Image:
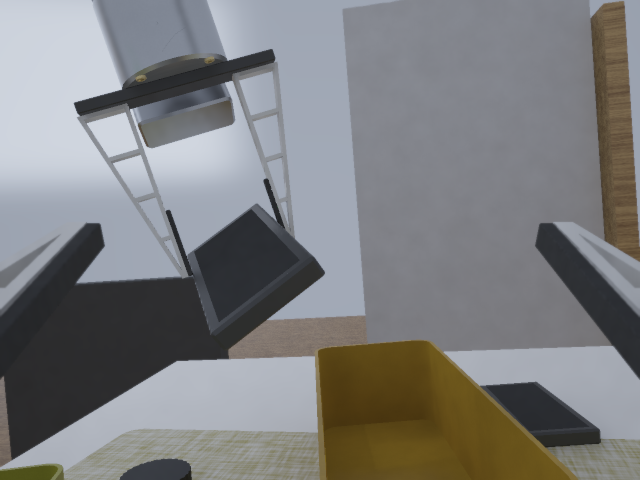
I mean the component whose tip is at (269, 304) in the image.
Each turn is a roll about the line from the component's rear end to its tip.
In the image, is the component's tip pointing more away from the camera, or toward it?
Toward

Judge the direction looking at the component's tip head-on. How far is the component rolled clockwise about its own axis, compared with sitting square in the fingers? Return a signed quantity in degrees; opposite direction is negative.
-18.7

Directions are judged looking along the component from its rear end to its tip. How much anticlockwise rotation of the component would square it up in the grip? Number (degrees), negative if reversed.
18.7
